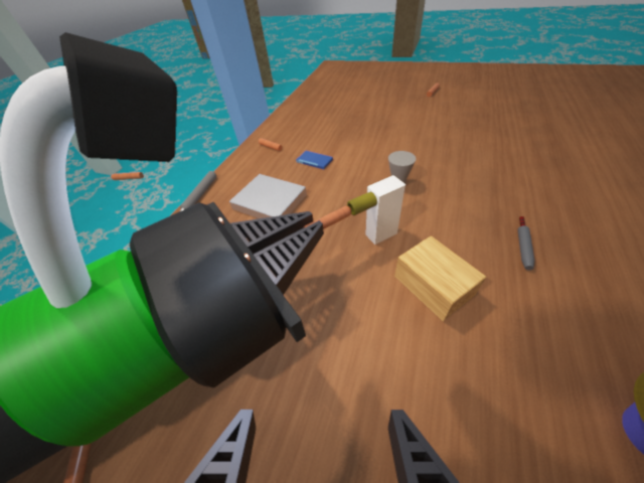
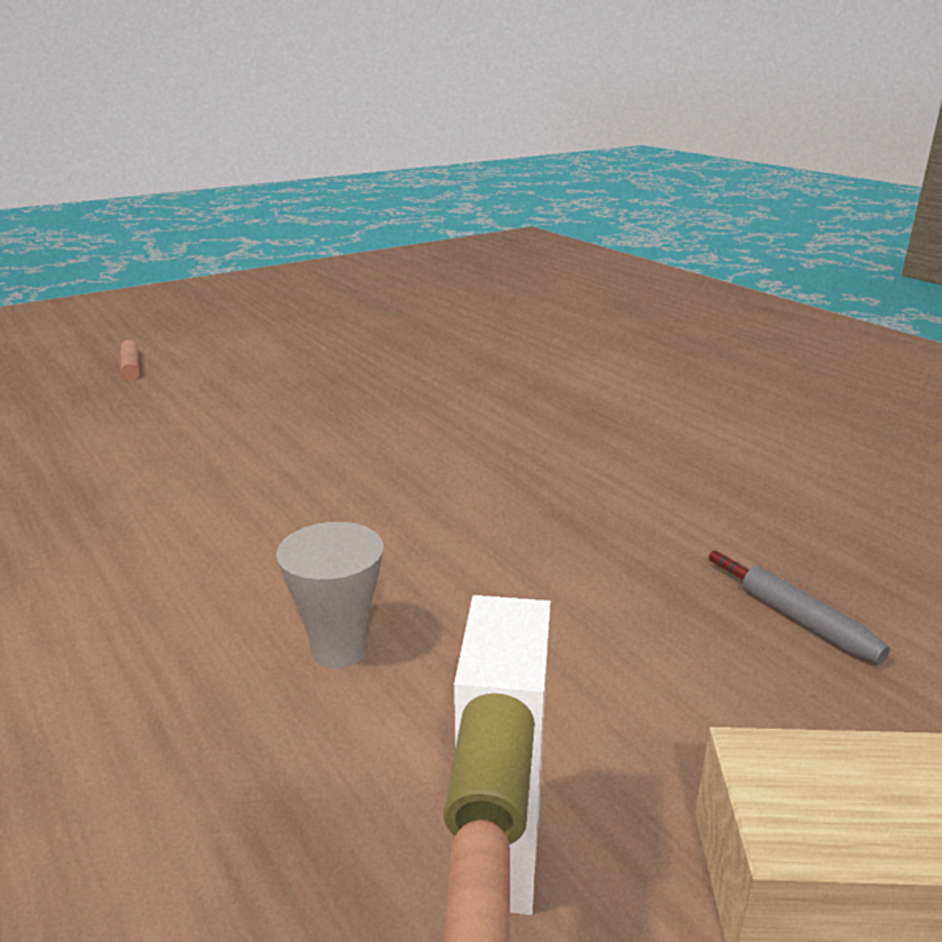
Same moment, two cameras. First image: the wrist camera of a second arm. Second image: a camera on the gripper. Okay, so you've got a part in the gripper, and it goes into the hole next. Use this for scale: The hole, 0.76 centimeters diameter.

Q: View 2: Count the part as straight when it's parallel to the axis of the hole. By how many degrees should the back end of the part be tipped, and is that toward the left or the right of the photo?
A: 4°, toward the left.
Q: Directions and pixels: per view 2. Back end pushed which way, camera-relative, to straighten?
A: Away from the camera.
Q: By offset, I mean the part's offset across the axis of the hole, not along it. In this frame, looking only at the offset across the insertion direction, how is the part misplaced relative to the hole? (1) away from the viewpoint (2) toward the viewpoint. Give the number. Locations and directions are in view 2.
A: 1
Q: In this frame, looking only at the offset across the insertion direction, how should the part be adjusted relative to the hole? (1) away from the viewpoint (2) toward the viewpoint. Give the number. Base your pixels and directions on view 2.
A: 2
